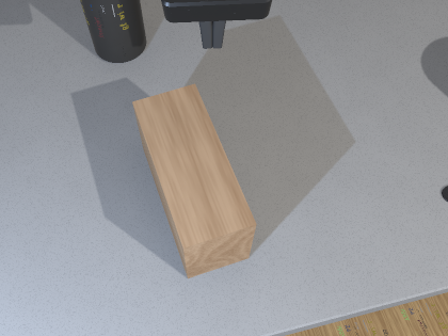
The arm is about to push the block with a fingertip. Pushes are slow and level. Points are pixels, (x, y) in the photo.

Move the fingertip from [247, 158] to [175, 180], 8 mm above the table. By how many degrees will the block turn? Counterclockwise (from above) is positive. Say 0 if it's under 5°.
36
